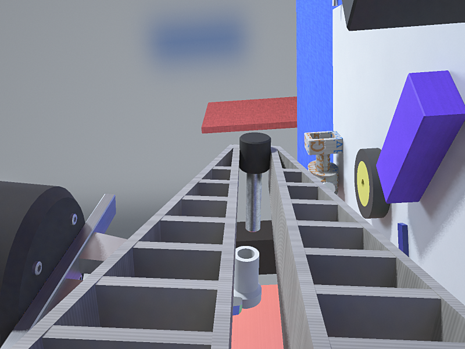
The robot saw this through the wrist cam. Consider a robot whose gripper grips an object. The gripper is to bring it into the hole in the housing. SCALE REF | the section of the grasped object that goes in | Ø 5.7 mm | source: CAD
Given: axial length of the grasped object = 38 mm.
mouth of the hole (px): (246, 253)
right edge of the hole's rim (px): (254, 253)
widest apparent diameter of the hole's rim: 17 px
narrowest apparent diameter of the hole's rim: 10 px
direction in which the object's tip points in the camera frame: [0.00, 0.91, 0.42]

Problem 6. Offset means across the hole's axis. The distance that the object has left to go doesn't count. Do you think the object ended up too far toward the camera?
No
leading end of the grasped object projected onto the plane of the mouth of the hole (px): (252, 249)

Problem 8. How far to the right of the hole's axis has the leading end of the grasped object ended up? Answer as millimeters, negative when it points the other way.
2.4
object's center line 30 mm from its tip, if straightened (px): (254, 157)
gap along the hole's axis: 9.9 mm
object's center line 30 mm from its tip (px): (254, 157)
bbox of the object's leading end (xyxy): [245, 224, 260, 232]
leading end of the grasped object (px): (252, 228)
